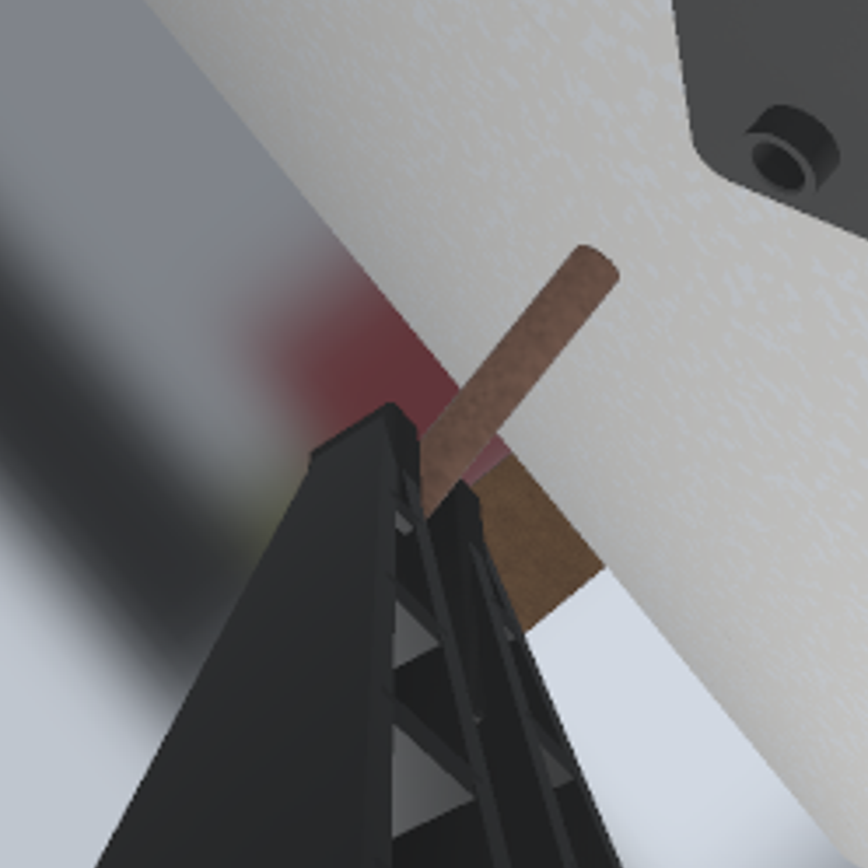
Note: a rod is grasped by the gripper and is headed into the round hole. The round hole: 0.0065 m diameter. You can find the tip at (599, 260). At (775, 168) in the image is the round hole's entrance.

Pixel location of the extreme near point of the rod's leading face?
(604, 254)

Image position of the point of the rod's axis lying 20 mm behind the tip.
(487, 399)

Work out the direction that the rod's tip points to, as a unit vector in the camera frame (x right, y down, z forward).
[0.63, -0.78, 0.05]

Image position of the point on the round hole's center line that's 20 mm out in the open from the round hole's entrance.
(657, 303)

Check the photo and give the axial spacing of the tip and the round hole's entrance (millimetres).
16.2

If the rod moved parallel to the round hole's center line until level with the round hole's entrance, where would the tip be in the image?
(689, 160)

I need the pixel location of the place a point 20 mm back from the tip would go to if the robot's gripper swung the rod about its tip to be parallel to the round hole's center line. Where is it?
(484, 390)

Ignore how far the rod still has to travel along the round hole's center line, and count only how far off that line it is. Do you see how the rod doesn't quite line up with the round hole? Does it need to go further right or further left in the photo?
It needs to go further right.

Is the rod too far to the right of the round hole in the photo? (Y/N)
N

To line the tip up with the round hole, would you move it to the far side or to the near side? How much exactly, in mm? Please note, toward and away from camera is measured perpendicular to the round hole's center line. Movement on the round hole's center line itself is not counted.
9.9 mm to the near side

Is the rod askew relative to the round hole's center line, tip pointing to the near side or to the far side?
near side

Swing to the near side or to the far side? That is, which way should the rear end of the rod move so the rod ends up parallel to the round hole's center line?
near side
